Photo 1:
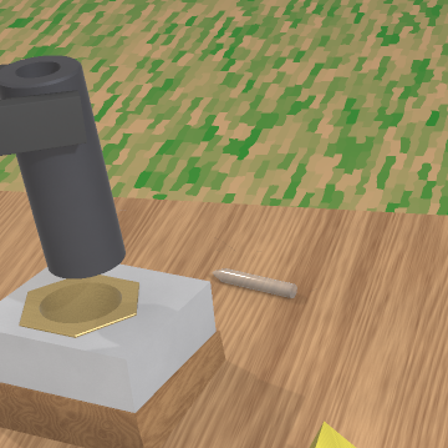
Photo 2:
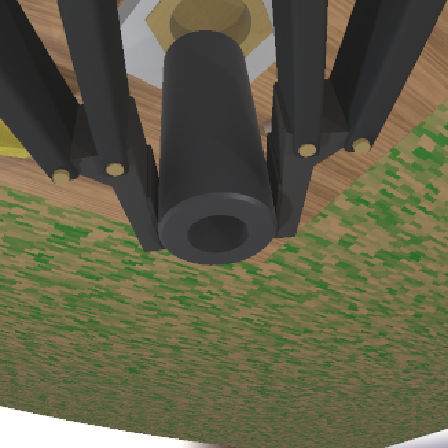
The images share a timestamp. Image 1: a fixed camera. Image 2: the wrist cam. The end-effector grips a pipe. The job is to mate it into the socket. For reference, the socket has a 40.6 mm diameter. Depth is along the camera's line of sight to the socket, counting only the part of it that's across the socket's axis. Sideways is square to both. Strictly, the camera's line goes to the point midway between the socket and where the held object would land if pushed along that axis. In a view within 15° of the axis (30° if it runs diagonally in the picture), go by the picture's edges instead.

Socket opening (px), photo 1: (81, 302)
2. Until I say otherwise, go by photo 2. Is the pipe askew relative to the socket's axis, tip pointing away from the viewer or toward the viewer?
Away
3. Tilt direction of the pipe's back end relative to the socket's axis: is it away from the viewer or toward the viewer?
Toward
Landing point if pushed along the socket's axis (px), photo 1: (95, 304)
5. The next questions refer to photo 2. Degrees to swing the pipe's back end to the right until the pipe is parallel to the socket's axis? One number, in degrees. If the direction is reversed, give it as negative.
0.8
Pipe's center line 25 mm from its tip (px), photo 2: (206, 94)
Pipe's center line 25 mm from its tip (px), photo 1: (75, 215)
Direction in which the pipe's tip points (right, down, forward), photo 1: [0.02, 0.85, 0.53]
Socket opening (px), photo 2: (210, 24)
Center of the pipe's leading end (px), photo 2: (204, 64)
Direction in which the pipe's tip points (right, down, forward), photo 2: [-0.06, -0.87, 0.48]
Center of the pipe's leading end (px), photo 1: (87, 258)
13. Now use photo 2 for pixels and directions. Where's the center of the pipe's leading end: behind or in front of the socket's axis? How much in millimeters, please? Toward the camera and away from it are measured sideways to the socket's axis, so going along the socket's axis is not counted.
6.0 mm behind
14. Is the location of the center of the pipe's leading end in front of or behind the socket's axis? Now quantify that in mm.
6.0 mm behind
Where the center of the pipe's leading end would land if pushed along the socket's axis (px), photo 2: (200, 35)
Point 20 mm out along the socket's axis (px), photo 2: (213, 45)
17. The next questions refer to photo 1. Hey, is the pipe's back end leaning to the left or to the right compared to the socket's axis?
Left
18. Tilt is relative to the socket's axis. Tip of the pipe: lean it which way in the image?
Left
